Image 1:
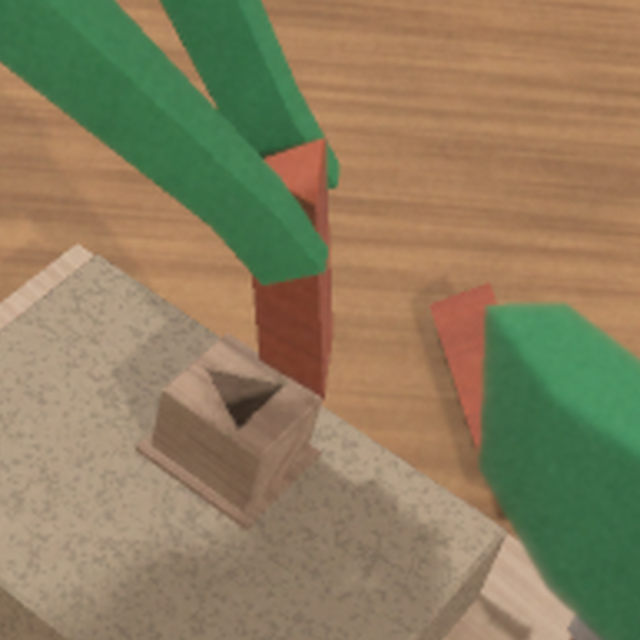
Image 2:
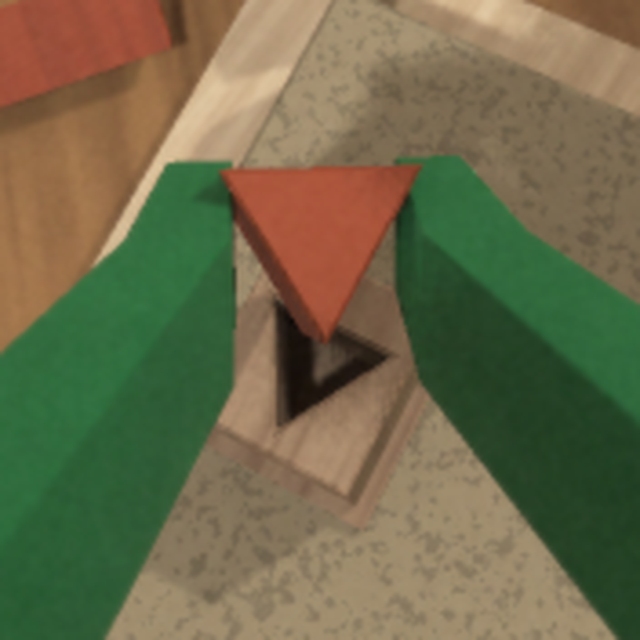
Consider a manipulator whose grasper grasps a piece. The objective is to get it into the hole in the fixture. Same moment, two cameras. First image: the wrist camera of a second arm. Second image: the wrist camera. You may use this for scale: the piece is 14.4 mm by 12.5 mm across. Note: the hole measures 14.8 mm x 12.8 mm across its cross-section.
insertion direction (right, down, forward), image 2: [0.13, 0.33, 0.93]
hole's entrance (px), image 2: x=313, y=359
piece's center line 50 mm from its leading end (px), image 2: x=320, y=227
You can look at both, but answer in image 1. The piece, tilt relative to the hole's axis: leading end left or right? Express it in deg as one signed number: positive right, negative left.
11
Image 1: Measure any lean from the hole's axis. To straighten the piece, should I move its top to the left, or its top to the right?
Top to the right
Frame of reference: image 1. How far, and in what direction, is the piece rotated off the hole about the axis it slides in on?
29 degrees counterclockwise
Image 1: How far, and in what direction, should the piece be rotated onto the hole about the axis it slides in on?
29 degrees clockwise
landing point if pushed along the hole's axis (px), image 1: x=295, y=401
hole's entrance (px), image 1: x=243, y=392
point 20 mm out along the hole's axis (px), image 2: x=295, y=325
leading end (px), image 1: x=305, y=365
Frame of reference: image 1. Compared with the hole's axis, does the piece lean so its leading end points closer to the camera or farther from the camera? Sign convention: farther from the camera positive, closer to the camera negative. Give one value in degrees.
8
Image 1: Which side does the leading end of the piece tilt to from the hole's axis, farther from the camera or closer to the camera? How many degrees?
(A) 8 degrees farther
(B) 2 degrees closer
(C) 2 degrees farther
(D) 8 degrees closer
A
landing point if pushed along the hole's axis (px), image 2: x=308, y=275
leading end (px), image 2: x=299, y=253
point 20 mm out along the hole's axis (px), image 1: x=261, y=319
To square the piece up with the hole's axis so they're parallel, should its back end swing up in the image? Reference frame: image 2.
yes
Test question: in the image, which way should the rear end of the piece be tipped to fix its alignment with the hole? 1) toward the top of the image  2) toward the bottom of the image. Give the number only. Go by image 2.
1
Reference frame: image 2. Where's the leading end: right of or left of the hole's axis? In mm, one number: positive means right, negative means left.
-0.4
